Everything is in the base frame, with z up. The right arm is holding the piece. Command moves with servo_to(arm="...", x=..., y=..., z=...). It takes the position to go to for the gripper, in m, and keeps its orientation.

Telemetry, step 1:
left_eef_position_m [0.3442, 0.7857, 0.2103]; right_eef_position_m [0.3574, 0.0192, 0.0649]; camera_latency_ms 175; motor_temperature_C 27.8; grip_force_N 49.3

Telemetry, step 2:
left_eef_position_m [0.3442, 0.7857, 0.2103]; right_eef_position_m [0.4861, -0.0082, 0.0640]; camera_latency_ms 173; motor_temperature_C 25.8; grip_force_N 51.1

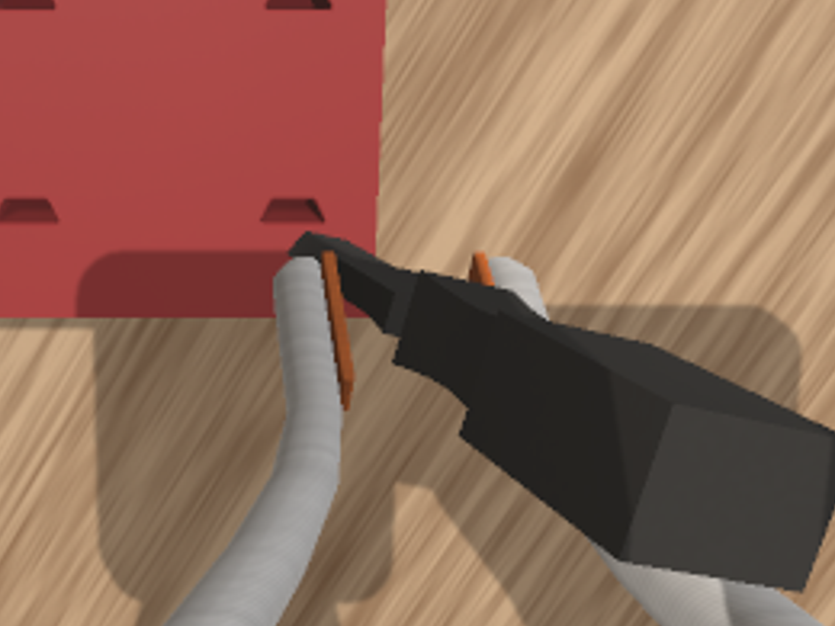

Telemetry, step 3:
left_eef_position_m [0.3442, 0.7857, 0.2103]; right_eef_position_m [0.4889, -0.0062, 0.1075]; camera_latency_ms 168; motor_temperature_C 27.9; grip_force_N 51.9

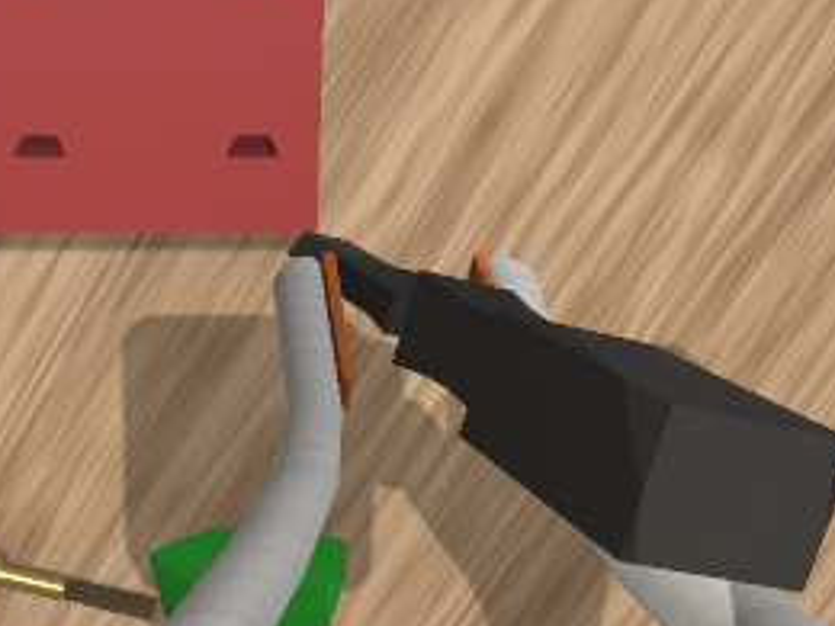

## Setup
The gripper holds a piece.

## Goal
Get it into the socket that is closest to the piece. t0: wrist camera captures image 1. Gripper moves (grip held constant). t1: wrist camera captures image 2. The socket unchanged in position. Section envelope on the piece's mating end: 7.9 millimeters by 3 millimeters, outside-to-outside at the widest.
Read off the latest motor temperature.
27.9 C
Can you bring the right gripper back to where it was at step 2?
servo_to(arm="right", x=0.4861, y=-0.0082, z=0.0640)
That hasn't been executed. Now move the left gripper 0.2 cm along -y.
servo_to(arm="left", x=0.3442, y=0.7837, z=0.2103)
